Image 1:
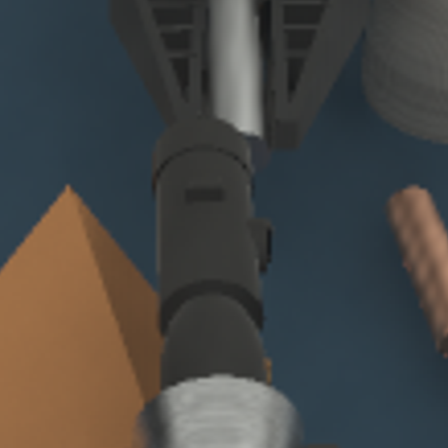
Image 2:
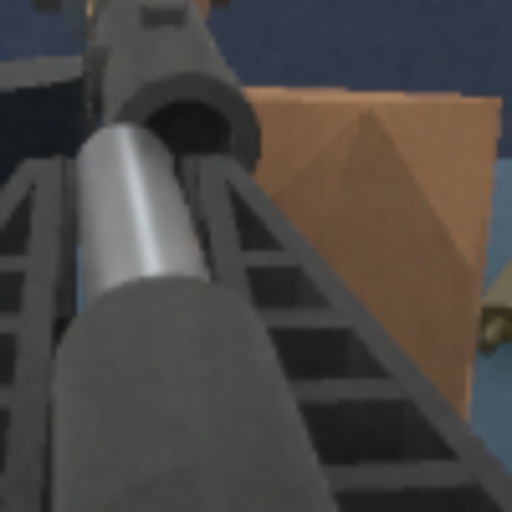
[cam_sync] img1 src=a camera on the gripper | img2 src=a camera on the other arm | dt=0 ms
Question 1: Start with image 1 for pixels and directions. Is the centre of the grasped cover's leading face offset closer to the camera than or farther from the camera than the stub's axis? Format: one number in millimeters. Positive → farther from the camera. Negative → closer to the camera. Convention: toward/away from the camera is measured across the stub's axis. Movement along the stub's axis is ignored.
-2.0
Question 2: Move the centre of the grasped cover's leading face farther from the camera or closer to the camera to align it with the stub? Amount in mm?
farther, 2.0 mm
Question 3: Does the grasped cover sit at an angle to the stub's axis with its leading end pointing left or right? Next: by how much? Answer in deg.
left, 1 degree
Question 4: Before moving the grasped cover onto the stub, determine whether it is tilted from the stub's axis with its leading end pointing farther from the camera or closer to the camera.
farther
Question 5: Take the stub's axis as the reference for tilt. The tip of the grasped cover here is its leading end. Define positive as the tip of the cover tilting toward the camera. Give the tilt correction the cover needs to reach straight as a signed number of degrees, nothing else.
6
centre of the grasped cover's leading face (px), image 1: x=201, y=156
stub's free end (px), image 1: x=241, y=155
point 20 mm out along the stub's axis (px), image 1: x=245, y=237
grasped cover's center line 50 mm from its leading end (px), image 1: x=213, y=366
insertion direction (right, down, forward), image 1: [-0.02, -0.81, 0.58]
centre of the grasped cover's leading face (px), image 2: x=186, y=146
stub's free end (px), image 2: x=123, y=172
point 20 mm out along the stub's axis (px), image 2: x=114, y=126
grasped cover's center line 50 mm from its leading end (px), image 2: x=144, y=21
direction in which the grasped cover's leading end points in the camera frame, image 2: [0.06, 0.37, -0.93]
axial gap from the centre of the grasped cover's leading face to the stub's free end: 2.3 mm
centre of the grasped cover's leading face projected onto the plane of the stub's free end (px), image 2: x=188, y=152
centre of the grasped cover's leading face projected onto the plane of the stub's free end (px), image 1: x=201, y=147
